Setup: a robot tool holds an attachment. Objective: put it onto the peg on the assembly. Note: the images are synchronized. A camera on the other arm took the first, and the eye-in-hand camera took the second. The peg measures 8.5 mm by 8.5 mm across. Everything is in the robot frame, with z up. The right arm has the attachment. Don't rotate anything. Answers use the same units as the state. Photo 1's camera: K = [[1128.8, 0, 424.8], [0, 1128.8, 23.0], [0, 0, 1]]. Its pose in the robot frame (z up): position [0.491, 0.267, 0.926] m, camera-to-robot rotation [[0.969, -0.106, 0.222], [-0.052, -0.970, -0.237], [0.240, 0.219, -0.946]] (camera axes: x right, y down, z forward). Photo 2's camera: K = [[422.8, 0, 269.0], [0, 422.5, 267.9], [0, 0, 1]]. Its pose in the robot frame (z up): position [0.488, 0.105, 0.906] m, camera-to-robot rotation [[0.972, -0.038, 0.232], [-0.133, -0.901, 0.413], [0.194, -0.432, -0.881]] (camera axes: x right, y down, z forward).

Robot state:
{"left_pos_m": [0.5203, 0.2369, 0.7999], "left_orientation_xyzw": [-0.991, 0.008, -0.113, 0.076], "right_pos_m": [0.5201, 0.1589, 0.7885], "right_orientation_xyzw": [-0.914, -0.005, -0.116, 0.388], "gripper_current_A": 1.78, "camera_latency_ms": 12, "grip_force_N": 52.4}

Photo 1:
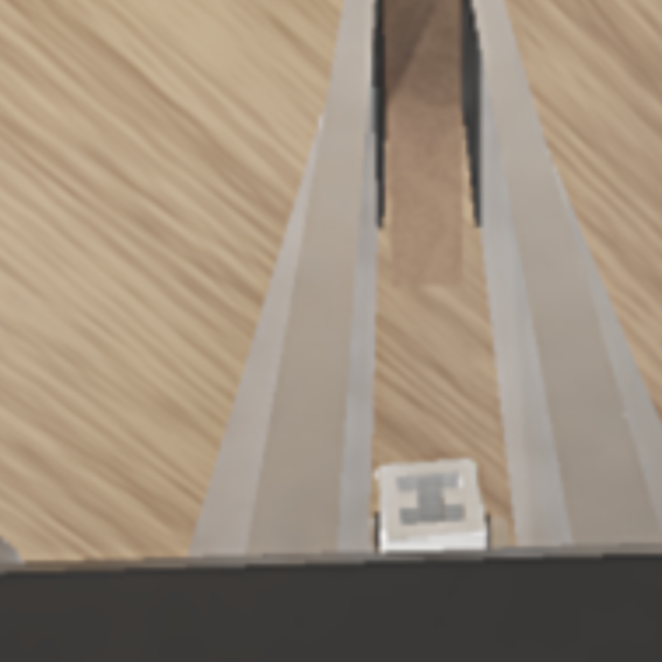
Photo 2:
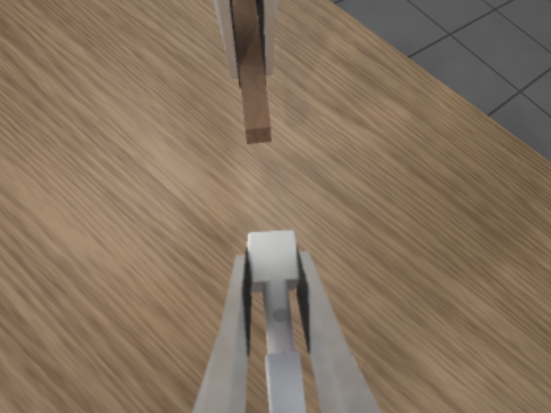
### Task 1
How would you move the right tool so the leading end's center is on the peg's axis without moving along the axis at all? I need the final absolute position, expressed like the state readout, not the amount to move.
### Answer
[0.5203, 0.1590, 0.7881]
